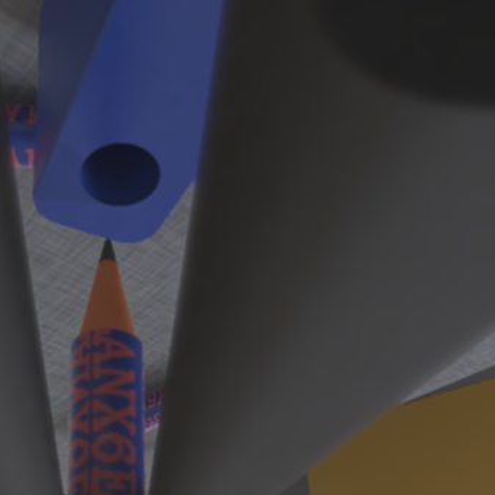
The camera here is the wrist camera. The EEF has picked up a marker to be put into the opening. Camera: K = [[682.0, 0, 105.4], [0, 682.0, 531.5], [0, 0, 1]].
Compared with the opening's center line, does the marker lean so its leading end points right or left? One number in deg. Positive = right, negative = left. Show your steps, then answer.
Leading end at [107, 241]
50 mm back along its center line: [106, 459]
If it were straight, that would be at [108, 462]
The difference has a component of 1.7 px left
At about 5.37 px/mm, that's 1.7 / 5.37 = 0.3 mm
Its rear end leans asin(0.3 / 50) = 0° that way
Answer: 0
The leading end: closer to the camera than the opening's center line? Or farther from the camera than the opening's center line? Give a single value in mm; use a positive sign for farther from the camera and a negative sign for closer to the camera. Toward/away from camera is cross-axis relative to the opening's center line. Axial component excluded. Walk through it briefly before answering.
Leading end at [107, 241], opening at [120, 176]
Gap along the axis ≈ 8.3 mm
Pushed straight in, it lands at [107, 208]
Its miss has a component of 32.4 px farther from the camera
Scale that way ≈ 3.73 px/mm
Offset = 32.4 / 3.73 = 8.7 mm
Answer: +8.7
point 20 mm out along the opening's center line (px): [120, 260]
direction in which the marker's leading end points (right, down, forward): [0.01, -0.95, 0.32]
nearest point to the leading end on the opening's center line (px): [120, 210]
